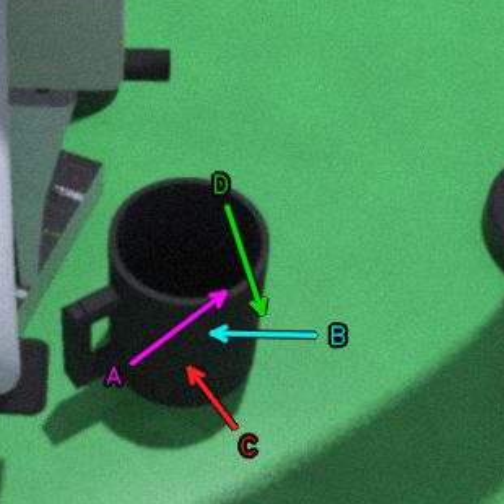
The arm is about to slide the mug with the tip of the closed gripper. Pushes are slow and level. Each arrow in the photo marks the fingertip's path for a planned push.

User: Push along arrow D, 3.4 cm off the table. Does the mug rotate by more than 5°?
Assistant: Yes.
